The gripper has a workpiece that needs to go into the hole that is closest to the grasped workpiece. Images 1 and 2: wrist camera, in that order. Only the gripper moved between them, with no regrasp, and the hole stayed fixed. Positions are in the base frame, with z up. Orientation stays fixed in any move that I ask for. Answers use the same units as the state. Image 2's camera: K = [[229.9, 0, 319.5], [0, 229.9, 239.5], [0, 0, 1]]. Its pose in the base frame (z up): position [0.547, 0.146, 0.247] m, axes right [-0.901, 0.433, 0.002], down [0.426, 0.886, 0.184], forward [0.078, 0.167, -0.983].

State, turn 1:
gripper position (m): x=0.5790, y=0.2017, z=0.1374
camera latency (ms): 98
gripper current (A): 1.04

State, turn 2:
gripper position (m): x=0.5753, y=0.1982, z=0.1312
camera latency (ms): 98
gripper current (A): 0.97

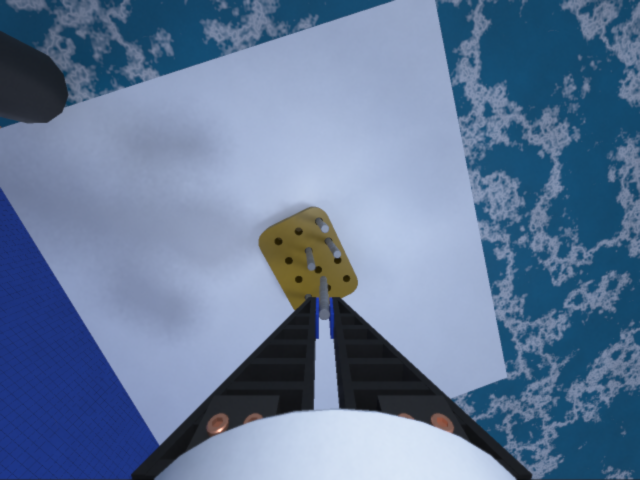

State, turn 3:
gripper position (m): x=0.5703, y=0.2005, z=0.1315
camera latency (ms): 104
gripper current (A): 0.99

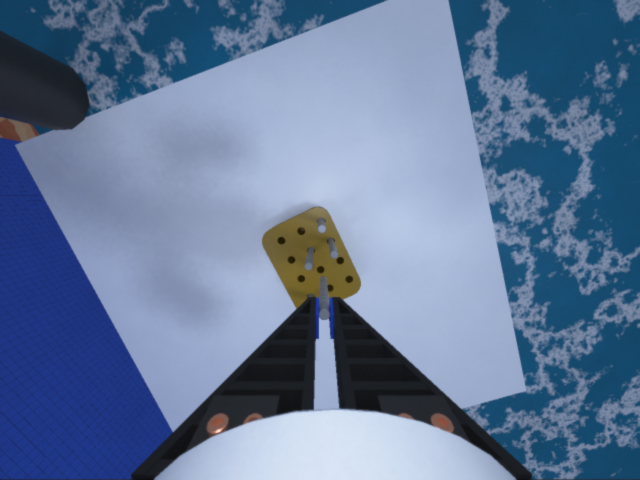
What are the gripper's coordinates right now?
x=0.5703, y=0.2005, z=0.1315

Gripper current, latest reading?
0.99 A

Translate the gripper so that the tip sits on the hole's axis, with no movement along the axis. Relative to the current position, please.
x=0.0019, y=-0.0010, z=0.0000

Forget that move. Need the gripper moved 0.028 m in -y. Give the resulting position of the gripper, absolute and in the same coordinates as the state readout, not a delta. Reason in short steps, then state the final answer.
Now at x=0.5703, y=0.2005, z=0.1315
Move by x=0.0000, y=-0.0280, z=0.0000
x: 0.5703 + 0.0000 = 0.5703
y: 0.2005 - 0.0280 = 0.1725
z: 0.1315 + 0.0000 = 0.1315
Answer: x=0.5703, y=0.1725, z=0.1315
